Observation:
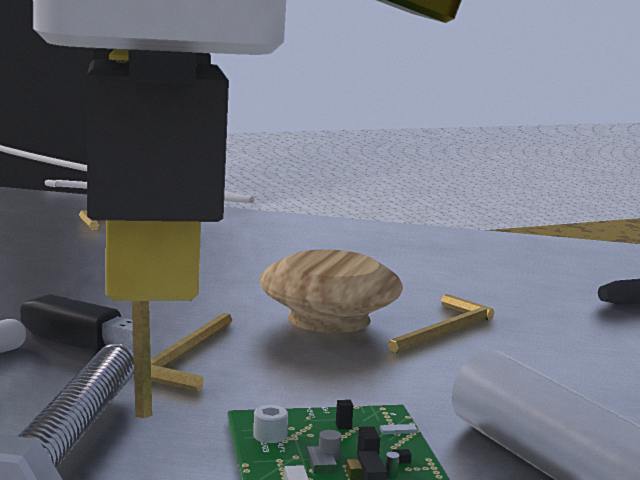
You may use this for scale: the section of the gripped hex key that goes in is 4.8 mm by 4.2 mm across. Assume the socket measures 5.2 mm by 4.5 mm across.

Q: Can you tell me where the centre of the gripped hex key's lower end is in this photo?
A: x=143, y=415

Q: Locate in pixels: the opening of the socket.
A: x=271, y=411

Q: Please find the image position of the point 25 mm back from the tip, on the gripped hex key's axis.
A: x=140, y=320

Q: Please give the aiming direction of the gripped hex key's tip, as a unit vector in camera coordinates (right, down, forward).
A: [-0.01, 0.98, 0.22]

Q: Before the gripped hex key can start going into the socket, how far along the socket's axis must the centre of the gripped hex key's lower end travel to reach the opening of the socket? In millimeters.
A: 0.3 mm

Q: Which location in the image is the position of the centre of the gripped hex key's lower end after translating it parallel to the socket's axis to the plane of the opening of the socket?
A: x=143, y=416

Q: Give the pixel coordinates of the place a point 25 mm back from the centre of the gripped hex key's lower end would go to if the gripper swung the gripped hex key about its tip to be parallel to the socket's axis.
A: x=144, y=322

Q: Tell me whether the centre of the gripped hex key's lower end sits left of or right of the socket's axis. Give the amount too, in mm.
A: Left, 32.4 mm

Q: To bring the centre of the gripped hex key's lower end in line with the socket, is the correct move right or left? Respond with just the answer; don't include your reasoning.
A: Right

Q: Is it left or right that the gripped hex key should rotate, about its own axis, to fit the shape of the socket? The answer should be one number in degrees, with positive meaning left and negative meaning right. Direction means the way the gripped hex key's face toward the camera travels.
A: 0

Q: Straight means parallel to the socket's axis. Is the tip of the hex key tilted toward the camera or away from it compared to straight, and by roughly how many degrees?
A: Toward the camera, 3°

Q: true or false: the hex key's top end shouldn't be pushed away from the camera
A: true

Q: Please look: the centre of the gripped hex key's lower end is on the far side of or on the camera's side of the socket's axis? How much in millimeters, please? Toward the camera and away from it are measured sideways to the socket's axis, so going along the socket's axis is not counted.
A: Camera's side, 3.3 mm

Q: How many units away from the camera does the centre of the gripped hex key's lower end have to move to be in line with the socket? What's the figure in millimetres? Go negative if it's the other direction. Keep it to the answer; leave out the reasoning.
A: 3.3
